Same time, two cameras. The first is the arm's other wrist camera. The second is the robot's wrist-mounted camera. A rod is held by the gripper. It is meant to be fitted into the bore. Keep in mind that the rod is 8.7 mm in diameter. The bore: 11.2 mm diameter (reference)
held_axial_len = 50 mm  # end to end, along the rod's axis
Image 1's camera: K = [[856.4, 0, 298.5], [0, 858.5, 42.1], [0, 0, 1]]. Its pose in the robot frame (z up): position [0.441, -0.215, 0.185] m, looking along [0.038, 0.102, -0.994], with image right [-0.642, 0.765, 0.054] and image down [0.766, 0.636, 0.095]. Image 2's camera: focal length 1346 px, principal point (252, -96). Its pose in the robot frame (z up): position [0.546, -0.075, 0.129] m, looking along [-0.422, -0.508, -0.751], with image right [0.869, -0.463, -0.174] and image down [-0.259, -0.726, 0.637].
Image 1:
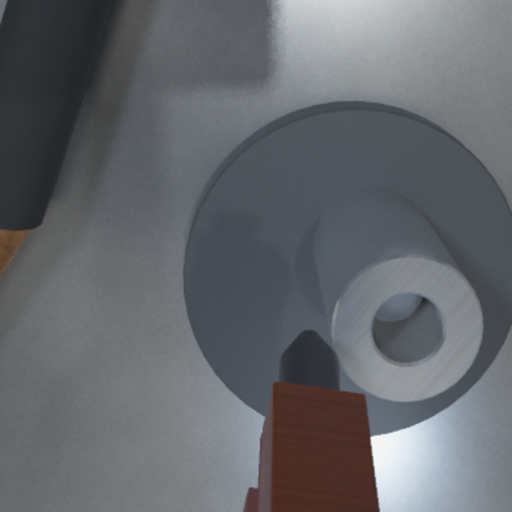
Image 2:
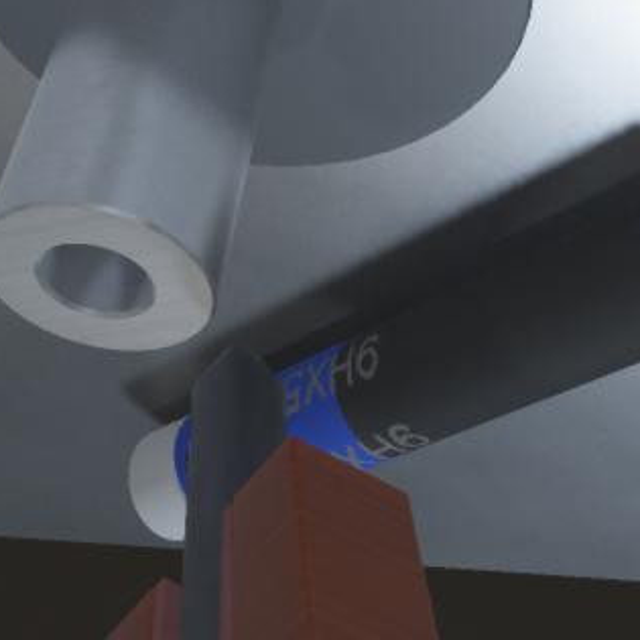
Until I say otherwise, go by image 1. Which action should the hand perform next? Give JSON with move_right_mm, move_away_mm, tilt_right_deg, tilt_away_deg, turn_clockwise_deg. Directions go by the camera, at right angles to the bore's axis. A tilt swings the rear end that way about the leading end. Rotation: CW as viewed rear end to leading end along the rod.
{"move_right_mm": 15.0, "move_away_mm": 4.2, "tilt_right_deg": 8, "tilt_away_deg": -17, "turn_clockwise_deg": 0}
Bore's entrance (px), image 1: (408, 329)
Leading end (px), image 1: (308, 337)
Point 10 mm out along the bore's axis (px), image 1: (420, 359)
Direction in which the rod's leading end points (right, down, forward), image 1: [0.00, -0.41, 0.91]
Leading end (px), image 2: (239, 357)
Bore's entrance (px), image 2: (94, 282)
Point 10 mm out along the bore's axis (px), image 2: (65, 375)
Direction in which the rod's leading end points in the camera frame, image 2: [0.00, -0.41, 0.91]
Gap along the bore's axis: 2.0 mm
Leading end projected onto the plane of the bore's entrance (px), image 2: (242, 339)
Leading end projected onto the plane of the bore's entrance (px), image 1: (308, 331)
